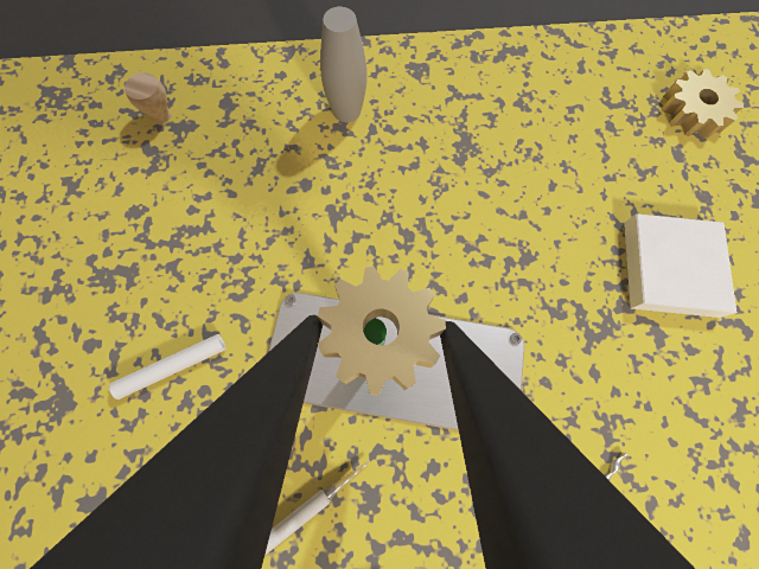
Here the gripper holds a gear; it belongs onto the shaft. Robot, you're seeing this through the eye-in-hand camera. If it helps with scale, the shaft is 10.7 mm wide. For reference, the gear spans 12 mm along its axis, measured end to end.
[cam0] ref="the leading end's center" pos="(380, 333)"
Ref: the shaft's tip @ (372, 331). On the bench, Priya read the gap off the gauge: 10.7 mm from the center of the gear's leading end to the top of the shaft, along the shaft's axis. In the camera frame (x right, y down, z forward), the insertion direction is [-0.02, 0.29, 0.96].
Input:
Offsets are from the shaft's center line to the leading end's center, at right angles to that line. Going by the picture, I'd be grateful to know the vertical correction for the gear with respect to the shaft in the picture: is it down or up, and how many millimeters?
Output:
Up, 2.8 mm
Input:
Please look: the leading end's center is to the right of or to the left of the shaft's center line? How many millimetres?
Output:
2.7 mm right
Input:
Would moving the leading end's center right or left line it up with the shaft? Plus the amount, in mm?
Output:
2.7 mm left
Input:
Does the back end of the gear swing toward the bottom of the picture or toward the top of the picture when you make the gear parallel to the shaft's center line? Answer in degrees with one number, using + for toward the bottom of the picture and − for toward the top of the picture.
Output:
0
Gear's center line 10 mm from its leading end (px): (380, 328)
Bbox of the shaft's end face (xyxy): [358, 317, 386, 345]
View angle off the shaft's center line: 10 degrees
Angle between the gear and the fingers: 39 degrees
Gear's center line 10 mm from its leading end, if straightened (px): (381, 328)
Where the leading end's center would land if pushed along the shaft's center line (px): (379, 338)
